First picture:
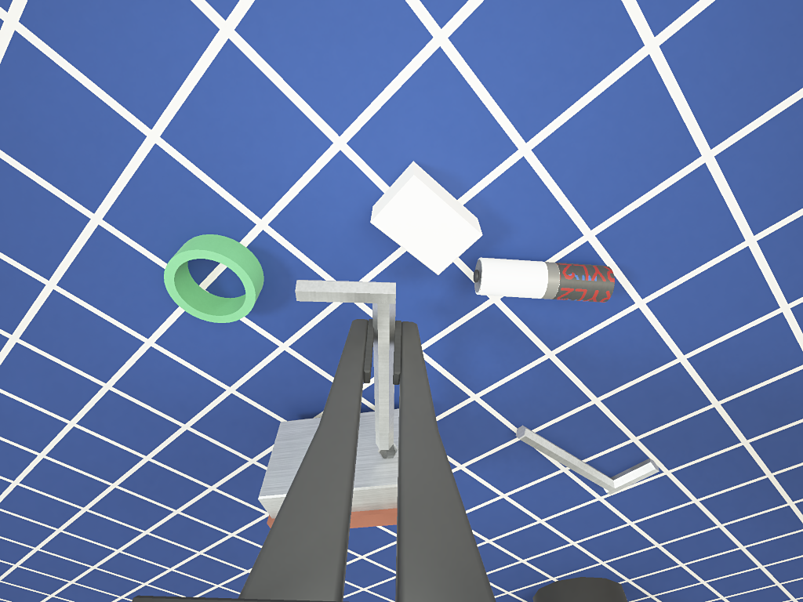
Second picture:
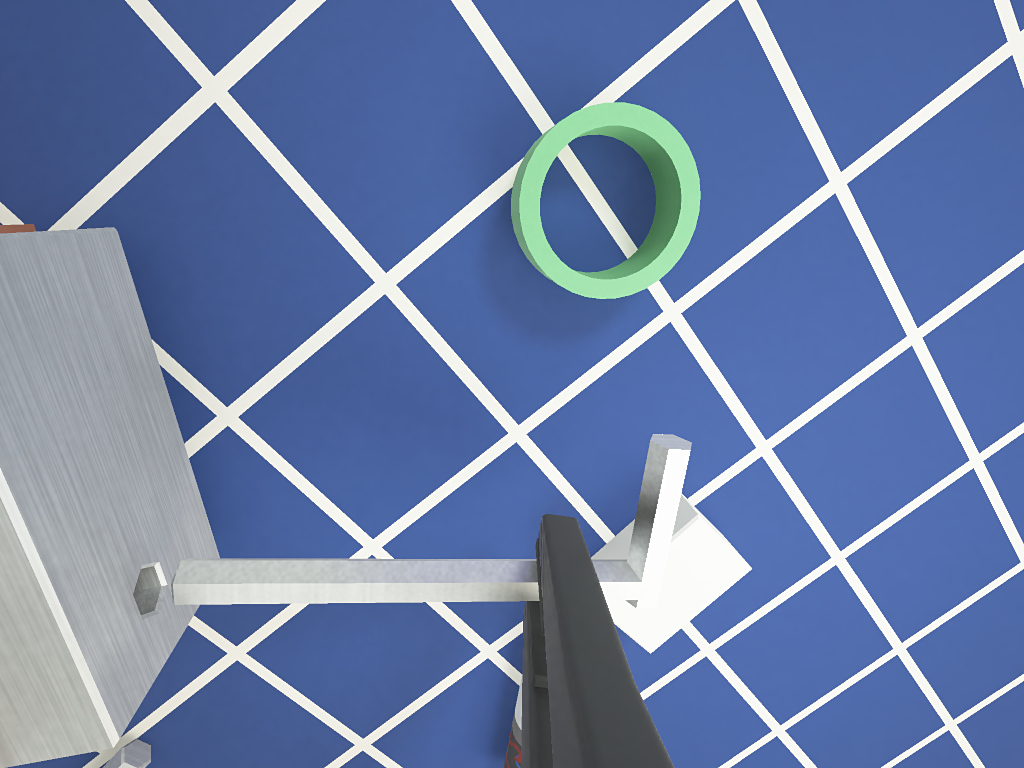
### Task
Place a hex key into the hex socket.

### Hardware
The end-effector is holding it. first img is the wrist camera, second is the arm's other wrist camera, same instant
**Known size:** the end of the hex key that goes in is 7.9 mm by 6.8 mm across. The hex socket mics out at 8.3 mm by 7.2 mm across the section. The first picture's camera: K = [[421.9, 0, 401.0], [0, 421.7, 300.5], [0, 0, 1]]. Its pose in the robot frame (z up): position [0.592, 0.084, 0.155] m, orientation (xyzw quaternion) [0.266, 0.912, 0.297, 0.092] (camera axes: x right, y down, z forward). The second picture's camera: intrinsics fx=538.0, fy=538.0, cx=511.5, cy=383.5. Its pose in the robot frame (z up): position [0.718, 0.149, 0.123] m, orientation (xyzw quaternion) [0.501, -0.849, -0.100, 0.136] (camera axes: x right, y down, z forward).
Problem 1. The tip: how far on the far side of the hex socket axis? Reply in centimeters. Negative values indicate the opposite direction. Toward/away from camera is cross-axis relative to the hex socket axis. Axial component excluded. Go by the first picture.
0.04
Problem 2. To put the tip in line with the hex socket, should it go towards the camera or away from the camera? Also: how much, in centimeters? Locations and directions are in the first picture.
towards, 0.04 cm
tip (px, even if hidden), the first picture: (384, 443)
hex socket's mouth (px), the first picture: (388, 450)
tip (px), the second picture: (179, 580)
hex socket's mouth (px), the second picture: (151, 589)
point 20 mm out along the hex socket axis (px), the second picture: (276, 570)
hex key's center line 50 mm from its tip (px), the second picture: (480, 579)
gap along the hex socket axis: 0.46 cm
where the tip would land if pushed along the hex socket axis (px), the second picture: (150, 585)
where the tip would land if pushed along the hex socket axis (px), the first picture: (386, 450)
